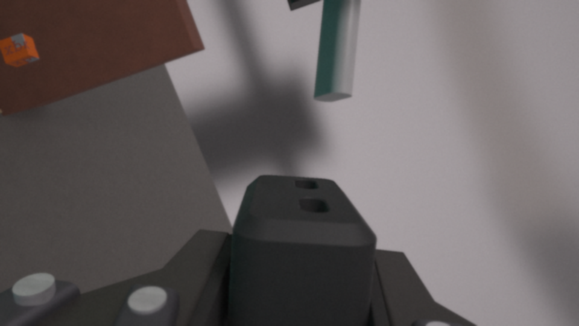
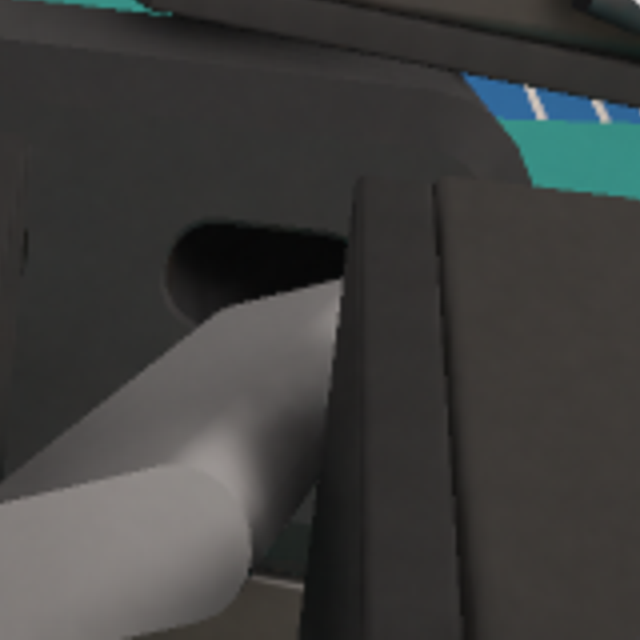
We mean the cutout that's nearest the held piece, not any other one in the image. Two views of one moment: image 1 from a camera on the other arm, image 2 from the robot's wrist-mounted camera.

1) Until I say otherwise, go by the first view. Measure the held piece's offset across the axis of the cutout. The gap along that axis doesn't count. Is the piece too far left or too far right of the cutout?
right
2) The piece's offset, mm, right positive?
1.5 mm
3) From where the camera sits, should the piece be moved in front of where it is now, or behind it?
behind
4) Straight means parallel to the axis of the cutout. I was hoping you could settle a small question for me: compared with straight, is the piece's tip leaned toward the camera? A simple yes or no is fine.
Yes
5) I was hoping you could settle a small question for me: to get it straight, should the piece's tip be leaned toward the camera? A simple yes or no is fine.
No
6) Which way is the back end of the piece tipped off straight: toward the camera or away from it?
The back end is tipped away from the camera.
